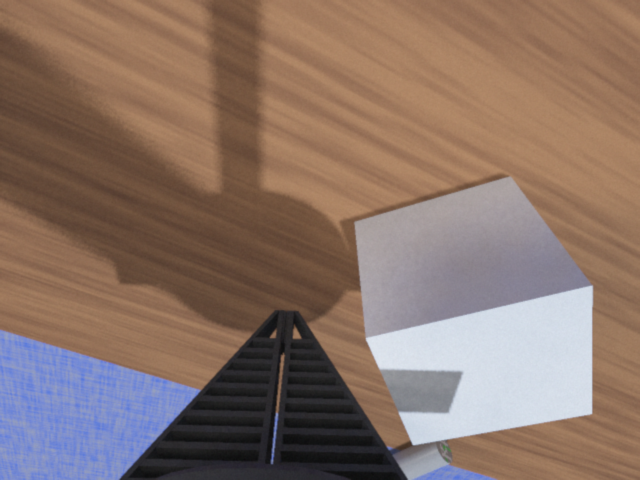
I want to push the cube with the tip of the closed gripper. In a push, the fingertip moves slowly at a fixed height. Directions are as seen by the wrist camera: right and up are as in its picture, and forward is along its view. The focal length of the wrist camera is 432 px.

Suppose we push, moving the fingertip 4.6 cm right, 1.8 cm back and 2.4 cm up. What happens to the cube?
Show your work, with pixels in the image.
The push goes from (286, 317) to (424, 251).
In the image, it goes mostly right.
The center of mass is at (462, 309).
The push's line passes above the center of mass.
Pushing right, above the center of mass, turns it clockwise.
Answer: It slides, and turns clockwise by about 45° (seen from above).
